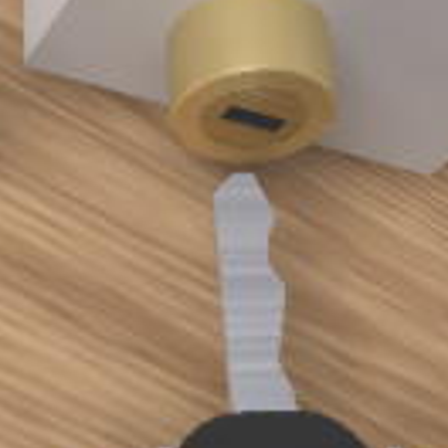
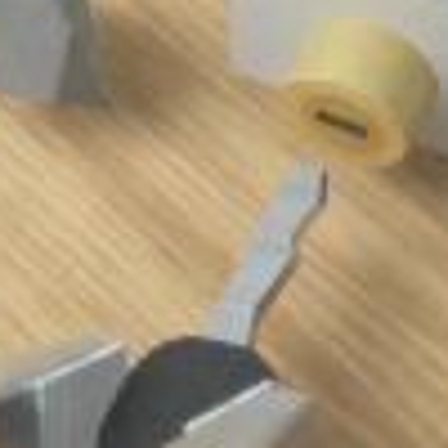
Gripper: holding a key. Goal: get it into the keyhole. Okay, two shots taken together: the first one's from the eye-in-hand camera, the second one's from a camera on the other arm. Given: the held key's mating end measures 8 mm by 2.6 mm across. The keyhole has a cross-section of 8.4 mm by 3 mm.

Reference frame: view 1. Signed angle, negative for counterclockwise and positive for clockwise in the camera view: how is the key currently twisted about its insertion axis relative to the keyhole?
-24°
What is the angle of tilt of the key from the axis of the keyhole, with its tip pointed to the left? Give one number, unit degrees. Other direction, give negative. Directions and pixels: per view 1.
+1
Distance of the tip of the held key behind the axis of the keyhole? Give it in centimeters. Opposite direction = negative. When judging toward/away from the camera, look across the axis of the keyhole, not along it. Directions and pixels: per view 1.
+0.23
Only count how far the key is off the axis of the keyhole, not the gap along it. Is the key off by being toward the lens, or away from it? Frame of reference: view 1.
Away from the lens, 2.3 mm.
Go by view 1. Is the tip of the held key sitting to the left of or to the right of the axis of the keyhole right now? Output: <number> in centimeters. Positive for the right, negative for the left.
-0.21
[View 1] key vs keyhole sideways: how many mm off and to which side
2.1 mm, left
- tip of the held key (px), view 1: (241, 178)
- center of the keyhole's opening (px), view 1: (253, 119)
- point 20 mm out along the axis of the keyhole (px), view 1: (265, 257)
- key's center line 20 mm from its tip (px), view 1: (255, 320)
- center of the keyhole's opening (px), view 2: (341, 124)
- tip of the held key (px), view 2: (318, 170)
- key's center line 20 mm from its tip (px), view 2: (262, 277)
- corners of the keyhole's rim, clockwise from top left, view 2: (316, 108), (368, 128), (367, 139), (316, 119)
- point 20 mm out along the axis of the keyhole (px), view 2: (284, 228)
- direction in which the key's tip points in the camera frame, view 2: [0.43, -0.75, 0.51]
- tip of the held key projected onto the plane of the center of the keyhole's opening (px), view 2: (338, 134)
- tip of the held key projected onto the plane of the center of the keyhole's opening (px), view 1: (237, 130)
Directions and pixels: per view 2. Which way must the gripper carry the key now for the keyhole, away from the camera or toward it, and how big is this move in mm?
Toward the camera, 3.1 mm.
